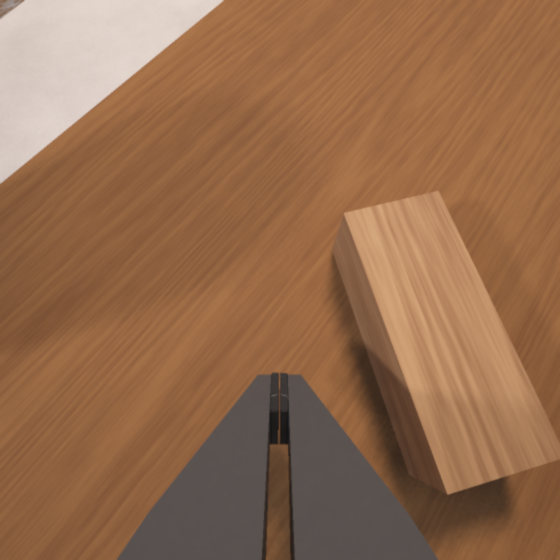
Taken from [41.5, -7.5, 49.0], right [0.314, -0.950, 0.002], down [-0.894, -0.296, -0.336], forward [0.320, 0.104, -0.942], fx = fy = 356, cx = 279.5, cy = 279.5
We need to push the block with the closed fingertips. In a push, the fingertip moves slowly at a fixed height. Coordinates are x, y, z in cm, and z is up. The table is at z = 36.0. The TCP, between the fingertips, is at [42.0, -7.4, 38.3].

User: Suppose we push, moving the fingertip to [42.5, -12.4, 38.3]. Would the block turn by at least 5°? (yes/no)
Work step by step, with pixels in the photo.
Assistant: The push goes from [279, 388] to [458, 426].
In the photo, it goes mostly right.
The center of mass is at [423, 330]. Projected to the push's height, it's at [435, 324].
The push's line passes below the center of mass.
Pushing right, below the center of mass, turns it counterclockwise.
Answer: yes
